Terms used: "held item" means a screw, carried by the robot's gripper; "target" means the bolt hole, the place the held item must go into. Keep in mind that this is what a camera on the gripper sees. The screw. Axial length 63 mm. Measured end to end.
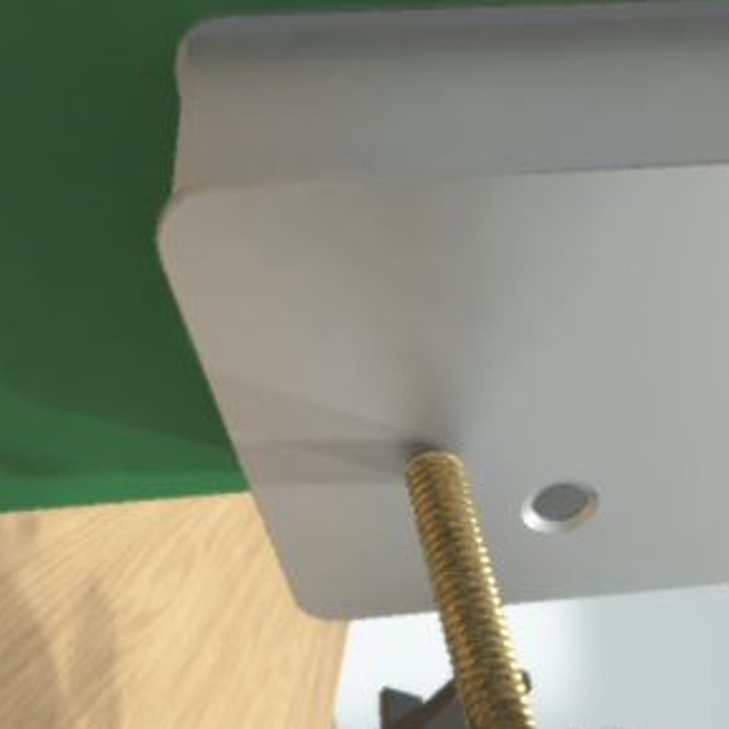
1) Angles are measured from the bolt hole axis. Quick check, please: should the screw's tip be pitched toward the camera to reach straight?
No
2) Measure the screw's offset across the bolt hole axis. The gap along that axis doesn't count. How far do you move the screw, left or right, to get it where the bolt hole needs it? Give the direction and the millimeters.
20.6 mm right
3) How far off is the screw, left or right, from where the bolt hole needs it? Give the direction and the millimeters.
20.6 mm left
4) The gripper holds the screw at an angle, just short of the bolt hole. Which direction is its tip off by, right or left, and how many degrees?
Left, 6.2 degrees
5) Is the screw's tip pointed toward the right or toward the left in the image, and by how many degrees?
Toward the left, 6.2°
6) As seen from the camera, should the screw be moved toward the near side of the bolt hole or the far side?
far
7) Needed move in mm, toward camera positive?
-16.3 mm
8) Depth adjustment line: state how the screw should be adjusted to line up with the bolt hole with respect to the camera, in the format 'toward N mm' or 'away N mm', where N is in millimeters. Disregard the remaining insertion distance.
away 16.3 mm
